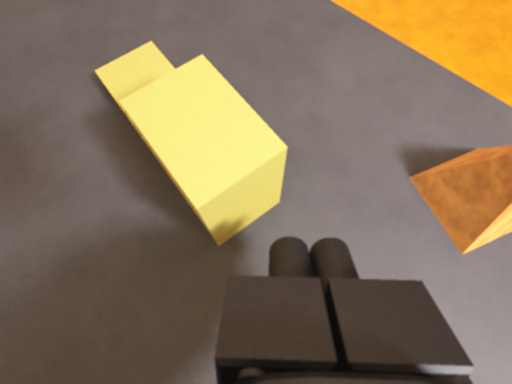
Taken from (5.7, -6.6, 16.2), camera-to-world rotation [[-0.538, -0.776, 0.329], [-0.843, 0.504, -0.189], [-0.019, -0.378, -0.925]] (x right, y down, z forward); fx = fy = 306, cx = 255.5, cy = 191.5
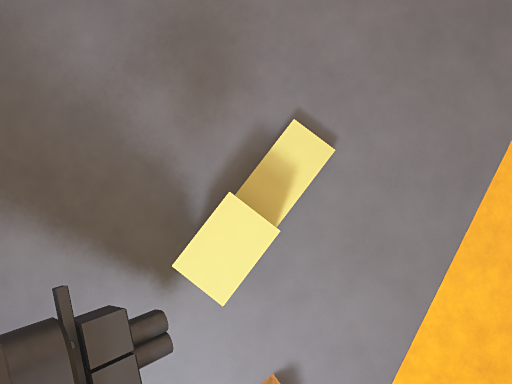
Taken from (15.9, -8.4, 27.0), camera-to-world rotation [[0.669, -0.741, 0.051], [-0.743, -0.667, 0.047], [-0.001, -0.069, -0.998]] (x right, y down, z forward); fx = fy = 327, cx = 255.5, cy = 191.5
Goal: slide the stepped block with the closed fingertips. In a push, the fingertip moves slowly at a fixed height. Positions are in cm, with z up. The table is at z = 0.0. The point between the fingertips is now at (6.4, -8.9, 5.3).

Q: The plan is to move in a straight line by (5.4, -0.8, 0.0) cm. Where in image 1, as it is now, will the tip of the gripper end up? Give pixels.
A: (245, 140)

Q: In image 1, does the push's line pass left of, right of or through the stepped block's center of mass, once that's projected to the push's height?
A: Right of it

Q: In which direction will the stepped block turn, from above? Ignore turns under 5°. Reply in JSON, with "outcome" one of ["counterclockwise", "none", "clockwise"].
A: {"outcome": "counterclockwise"}

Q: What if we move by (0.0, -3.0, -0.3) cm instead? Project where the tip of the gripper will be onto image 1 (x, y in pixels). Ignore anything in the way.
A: (370, 220)

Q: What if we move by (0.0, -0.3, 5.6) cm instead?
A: (362, 203)

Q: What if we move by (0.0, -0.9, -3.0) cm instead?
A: (315, 262)
